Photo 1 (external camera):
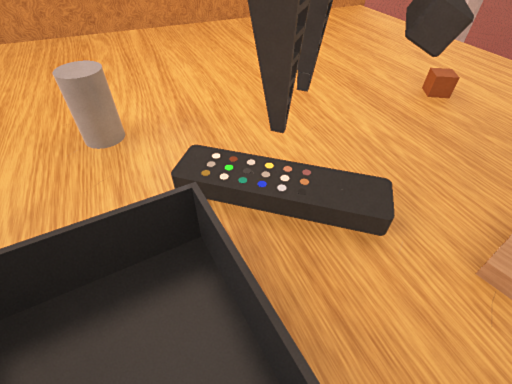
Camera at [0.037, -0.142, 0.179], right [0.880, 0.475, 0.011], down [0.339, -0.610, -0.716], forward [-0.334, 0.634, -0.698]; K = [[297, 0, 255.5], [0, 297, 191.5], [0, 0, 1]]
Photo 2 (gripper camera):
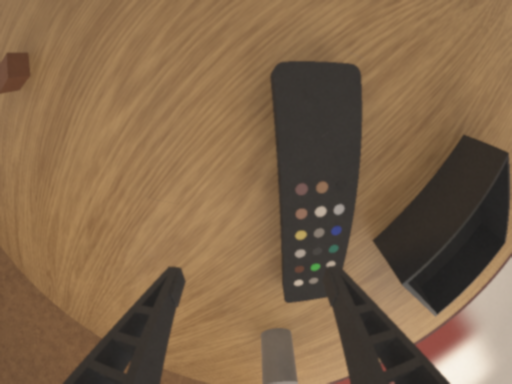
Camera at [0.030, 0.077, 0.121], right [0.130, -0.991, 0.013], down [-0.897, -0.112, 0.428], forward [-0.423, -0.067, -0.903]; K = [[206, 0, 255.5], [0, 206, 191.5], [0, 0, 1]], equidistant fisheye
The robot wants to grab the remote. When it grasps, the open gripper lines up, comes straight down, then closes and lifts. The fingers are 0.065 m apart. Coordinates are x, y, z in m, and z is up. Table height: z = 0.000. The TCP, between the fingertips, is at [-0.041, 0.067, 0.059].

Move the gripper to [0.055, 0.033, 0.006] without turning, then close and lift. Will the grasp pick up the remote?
No.
